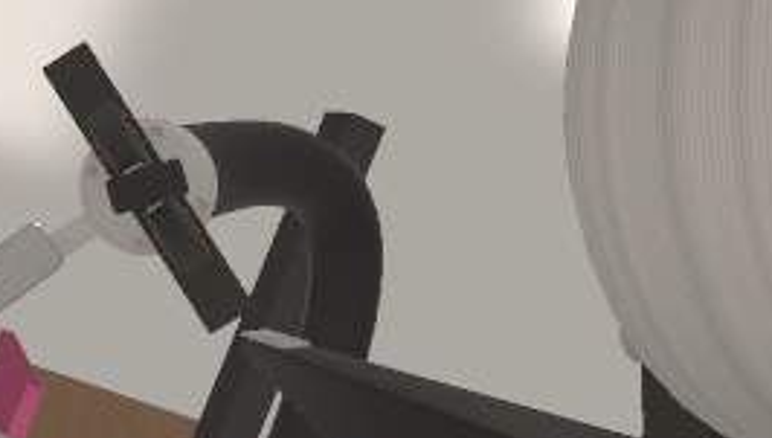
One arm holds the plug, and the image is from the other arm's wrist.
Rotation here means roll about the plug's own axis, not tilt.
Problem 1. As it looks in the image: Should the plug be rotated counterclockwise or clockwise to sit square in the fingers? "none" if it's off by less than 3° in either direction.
counterclockwise
